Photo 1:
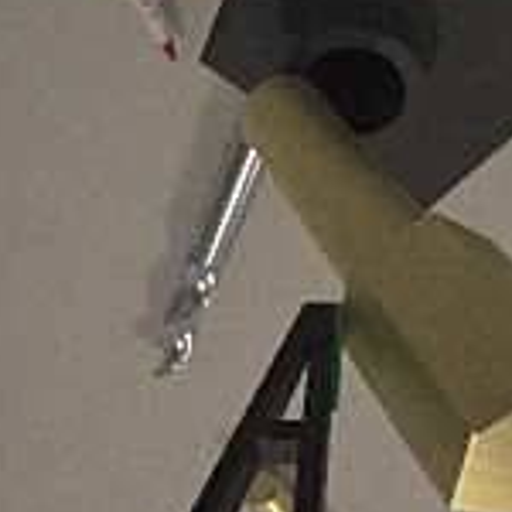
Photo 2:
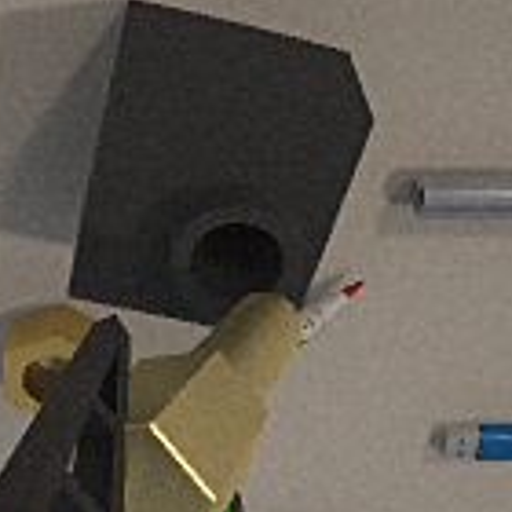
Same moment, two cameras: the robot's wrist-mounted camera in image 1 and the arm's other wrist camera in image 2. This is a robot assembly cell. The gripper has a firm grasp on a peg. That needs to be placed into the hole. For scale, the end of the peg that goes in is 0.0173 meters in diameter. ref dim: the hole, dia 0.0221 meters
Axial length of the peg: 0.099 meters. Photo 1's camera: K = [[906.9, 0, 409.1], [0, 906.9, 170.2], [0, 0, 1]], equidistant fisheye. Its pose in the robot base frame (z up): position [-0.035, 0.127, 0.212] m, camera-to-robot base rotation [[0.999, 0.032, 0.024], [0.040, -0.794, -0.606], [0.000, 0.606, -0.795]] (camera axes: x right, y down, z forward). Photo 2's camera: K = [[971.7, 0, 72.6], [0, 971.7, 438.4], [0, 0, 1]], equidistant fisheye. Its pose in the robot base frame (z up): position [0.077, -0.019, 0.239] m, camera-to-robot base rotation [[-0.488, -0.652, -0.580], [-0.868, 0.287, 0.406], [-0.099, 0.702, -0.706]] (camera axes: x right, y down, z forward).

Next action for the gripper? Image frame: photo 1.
Tilt the peg's back end 24.9 deg left and 10.2 deg away from the camera, pivoting on its tip. Move the peg 14.9 mm right and 3.1 mm towards the camera. Then push it straight in.
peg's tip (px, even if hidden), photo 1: (277, 110)
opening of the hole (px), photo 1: (353, 92)
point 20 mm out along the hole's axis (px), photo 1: (347, 149)
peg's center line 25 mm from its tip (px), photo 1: (322, 168)
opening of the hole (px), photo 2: (237, 263)
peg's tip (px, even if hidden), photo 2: (267, 325)
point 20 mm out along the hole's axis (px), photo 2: (240, 315)
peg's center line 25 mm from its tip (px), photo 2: (243, 356)
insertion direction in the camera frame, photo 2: [0.10, -0.70, 0.71]
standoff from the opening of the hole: 6.0 mm
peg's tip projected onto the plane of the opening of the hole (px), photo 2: (265, 310)
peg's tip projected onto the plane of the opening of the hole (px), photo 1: (280, 94)
